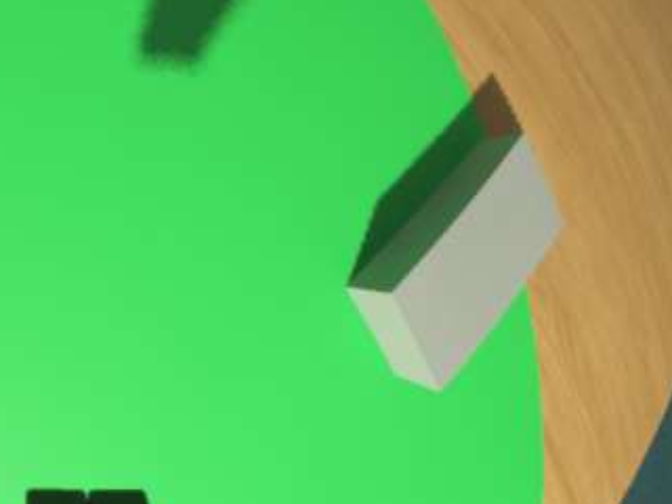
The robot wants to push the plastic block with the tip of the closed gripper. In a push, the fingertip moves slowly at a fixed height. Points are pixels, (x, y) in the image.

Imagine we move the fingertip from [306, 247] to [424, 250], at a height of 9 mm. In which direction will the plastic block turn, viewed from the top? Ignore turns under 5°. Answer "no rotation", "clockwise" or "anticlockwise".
anticlockwise
